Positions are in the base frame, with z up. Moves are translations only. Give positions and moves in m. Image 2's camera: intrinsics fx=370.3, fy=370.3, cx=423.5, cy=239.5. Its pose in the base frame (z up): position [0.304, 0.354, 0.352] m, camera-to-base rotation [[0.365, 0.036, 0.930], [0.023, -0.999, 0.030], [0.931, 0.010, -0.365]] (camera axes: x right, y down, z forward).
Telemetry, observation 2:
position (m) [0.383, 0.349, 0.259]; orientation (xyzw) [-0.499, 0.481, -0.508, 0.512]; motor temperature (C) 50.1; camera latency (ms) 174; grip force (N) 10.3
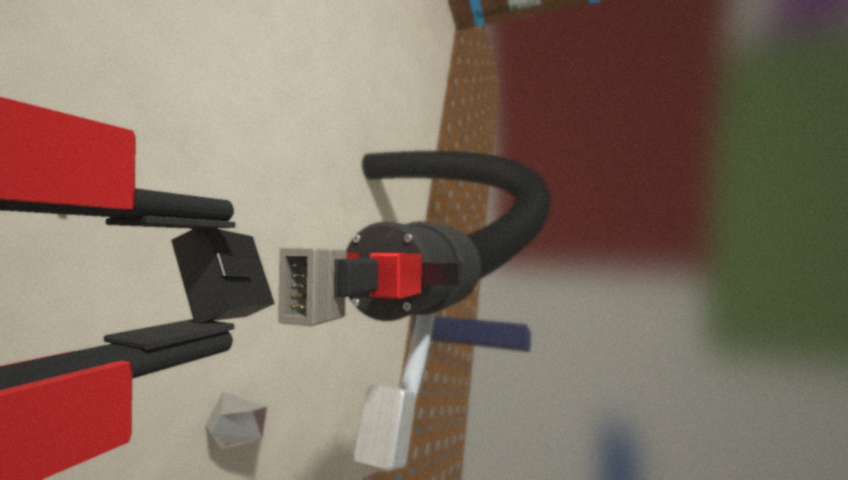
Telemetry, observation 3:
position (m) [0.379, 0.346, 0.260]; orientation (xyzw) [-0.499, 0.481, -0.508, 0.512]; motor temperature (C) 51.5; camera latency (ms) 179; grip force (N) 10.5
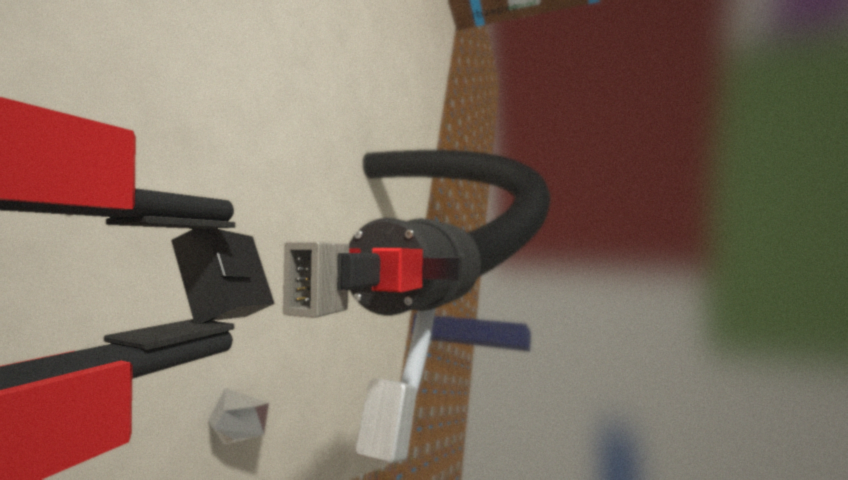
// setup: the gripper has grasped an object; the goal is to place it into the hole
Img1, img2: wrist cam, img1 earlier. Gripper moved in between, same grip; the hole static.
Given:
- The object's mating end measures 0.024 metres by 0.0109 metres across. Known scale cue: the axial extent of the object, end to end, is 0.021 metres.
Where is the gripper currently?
[0.379, 0.346, 0.260]
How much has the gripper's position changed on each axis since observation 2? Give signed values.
[-0.004, -0.003, 0.001]
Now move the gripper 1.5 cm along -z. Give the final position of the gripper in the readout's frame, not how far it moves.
[0.379, 0.346, 0.245]
